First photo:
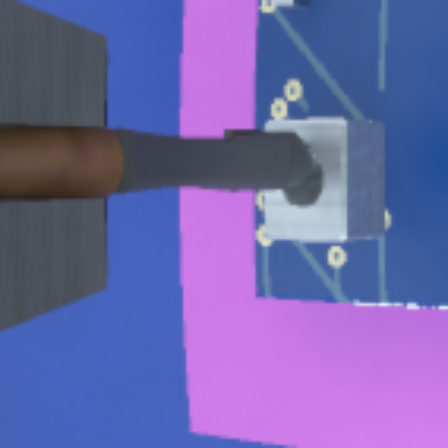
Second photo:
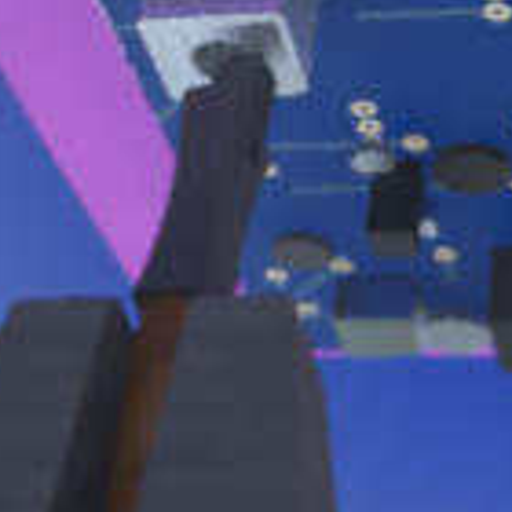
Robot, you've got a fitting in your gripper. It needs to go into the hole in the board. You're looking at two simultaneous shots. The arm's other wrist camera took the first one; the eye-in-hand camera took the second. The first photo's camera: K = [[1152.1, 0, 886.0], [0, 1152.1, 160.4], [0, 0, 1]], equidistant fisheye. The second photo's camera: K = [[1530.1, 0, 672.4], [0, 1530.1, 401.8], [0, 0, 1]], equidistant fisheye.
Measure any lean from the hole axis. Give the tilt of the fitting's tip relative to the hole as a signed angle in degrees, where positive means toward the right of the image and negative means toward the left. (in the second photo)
+3°
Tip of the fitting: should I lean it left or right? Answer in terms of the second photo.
Left.
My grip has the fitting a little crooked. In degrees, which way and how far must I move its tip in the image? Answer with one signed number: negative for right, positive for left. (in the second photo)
3°
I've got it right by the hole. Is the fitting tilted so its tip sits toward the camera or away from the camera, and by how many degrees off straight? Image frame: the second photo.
Tip away from the camera, 8°
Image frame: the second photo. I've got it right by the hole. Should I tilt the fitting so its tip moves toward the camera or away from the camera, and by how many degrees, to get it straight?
Tip toward the camera, 8°
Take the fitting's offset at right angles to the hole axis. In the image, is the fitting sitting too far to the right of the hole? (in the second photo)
Yes
